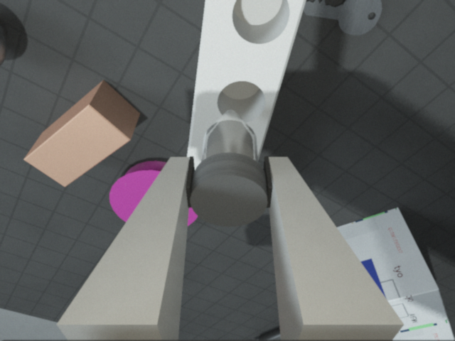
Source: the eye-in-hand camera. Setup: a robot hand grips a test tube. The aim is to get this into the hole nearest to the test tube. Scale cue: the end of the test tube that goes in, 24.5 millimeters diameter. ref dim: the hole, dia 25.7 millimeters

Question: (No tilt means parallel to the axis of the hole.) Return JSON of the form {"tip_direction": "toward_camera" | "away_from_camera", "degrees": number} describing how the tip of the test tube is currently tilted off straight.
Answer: {"tip_direction": "toward_camera", "degrees": 2}
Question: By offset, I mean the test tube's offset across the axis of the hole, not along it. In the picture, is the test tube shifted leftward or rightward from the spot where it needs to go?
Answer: It's shifted leftward.
